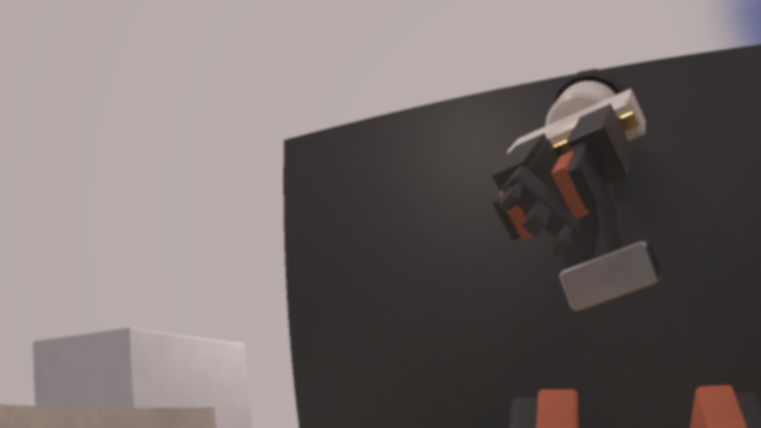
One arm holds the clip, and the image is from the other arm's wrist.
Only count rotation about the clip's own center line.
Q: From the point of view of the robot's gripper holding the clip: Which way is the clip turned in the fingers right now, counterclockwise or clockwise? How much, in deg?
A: Clockwise, 24 degrees
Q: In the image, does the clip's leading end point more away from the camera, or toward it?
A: Toward
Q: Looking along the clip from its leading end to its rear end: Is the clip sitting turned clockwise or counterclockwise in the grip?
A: Counterclockwise
